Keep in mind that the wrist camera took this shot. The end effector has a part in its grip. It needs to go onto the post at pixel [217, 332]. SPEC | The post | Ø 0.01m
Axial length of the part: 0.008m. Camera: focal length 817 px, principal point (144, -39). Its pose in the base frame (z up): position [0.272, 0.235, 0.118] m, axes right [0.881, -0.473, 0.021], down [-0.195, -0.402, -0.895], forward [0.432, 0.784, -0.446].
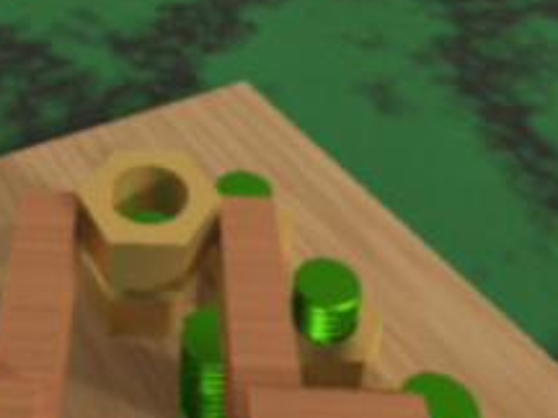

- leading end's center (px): (147, 240)
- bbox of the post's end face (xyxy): [182, 303, 252, 363]
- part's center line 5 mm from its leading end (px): (148, 213)
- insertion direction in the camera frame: [-0.02, 0.89, 0.45]
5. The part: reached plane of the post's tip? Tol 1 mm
no
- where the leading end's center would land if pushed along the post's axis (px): (145, 312)
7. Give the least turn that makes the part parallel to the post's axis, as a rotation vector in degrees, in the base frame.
[-2, 1, 0]
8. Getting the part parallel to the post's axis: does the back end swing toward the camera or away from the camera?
away
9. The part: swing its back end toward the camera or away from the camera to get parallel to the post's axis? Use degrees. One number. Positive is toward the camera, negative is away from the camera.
-3
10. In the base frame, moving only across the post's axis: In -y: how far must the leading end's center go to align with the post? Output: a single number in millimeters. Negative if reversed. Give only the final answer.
7.4
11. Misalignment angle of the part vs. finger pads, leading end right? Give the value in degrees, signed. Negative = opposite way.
0
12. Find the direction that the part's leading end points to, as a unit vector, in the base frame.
[0.02, 0.04, -1.00]
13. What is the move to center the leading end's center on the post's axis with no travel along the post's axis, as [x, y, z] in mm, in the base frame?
[7.2, -7.4, 0.0]
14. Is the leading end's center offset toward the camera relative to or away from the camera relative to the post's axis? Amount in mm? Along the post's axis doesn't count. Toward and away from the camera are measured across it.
away, 2.2 mm
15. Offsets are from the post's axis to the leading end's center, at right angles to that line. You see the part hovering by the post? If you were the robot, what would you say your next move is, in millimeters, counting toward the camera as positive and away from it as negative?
+2.2 mm
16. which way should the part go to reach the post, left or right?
right
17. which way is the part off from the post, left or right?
left
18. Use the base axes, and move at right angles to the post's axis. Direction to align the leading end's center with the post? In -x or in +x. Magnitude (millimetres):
+x, 7.2 mm
